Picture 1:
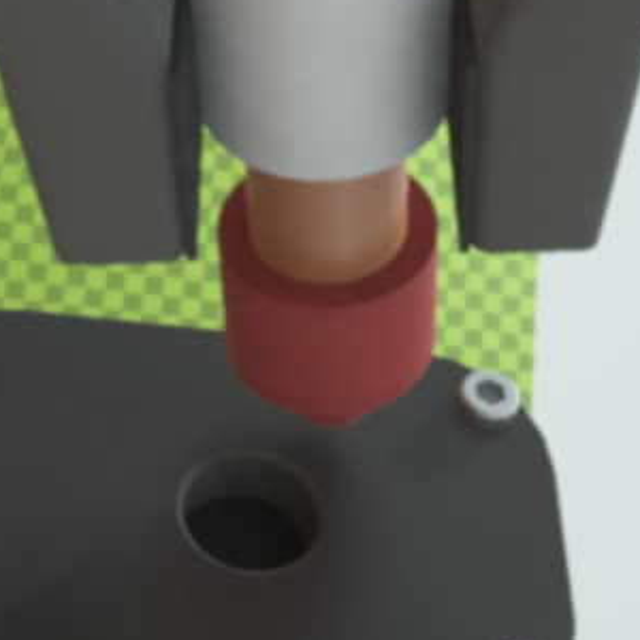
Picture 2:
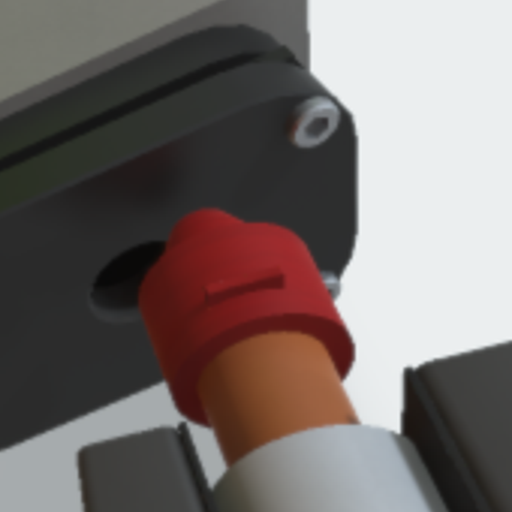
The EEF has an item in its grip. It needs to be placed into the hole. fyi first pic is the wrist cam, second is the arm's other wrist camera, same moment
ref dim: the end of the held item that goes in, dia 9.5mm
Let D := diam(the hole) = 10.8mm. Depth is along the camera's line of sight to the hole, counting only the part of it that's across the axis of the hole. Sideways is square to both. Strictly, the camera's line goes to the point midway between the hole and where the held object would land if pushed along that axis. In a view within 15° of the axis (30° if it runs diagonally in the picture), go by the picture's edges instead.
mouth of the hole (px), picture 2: [139, 283]

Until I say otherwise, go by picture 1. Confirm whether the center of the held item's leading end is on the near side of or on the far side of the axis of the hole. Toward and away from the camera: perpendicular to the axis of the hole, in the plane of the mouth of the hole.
far side
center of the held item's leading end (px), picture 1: [332, 397]
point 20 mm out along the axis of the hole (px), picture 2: [231, 411]
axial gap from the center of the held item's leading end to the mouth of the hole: 4.1 mm
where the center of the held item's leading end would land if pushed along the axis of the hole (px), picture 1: [323, 429]
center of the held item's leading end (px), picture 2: [200, 231]
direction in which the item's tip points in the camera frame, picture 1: [0.01, 0.76, 0.65]
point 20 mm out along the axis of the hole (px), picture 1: [295, 339]
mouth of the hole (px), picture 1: [252, 508]

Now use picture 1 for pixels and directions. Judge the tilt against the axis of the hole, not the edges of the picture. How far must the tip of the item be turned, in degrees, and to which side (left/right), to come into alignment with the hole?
11 degrees, left

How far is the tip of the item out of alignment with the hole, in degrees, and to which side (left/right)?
11 degrees, right
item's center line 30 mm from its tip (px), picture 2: [301, 465]

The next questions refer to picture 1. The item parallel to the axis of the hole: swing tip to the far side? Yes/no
no
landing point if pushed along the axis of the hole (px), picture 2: [181, 207]
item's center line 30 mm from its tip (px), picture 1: [324, 119]
